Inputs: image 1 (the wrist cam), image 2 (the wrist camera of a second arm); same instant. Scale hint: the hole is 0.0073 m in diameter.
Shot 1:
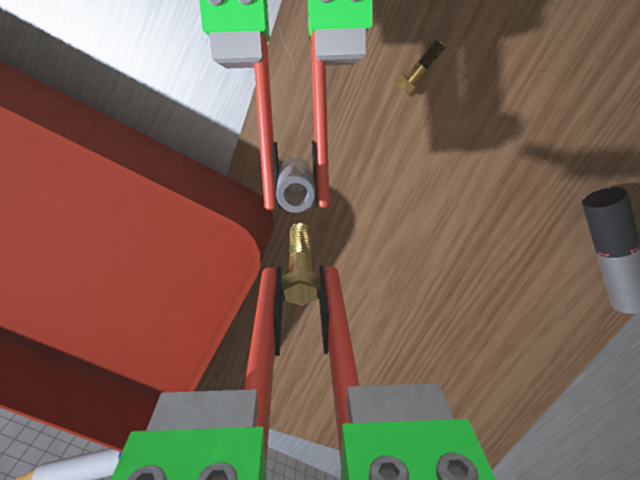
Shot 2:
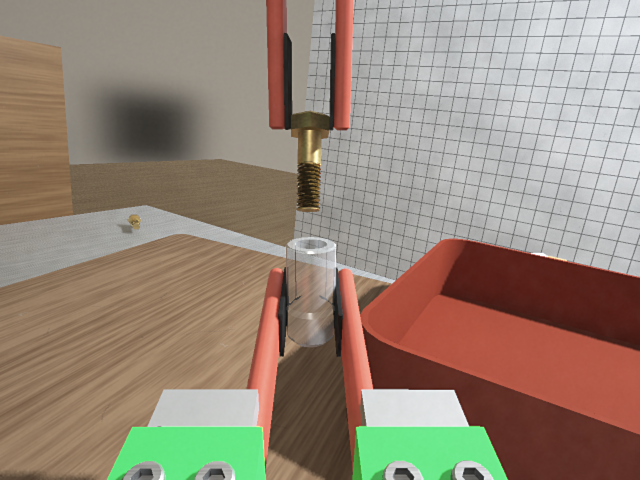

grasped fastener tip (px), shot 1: (300, 229)
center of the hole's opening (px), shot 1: (296, 194)
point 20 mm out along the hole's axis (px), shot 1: (295, 220)
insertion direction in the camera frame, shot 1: [-0.05, -0.42, 0.91]
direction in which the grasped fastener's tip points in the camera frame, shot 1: [-0.04, -0.72, 0.69]
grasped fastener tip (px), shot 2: (308, 210)
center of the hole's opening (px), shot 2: (311, 243)
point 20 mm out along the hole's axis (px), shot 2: (311, 154)
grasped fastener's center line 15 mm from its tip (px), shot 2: (309, 150)
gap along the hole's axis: 6 mm
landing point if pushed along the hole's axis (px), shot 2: (308, 233)
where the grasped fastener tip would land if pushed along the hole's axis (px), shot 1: (299, 222)

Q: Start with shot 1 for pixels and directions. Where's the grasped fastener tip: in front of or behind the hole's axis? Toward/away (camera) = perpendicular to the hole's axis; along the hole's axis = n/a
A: behind

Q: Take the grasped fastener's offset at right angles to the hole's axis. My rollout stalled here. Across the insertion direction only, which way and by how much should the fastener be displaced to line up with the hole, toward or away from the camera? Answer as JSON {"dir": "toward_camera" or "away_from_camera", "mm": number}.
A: {"dir": "toward_camera", "mm": 9}

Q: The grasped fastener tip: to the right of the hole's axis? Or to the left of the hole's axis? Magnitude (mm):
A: 1 mm right

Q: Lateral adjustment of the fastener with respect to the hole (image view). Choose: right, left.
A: Left

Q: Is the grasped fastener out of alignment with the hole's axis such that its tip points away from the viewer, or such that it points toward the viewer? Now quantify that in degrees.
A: 21 deg toward
